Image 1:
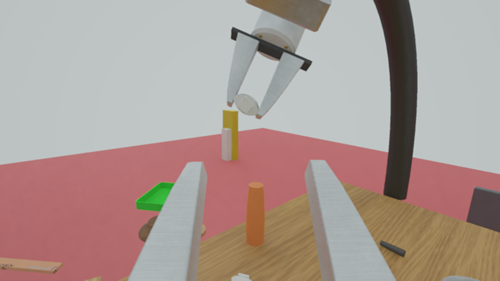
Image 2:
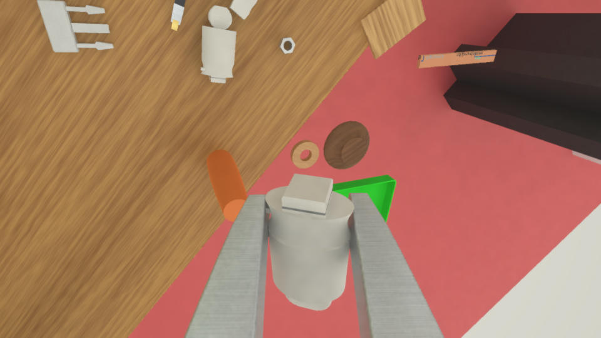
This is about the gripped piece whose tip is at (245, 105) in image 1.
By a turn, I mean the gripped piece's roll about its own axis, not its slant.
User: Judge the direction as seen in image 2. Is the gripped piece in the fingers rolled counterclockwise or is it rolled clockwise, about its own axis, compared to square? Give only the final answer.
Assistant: clockwise
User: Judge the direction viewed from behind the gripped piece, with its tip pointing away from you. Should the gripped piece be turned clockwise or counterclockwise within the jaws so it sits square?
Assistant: clockwise
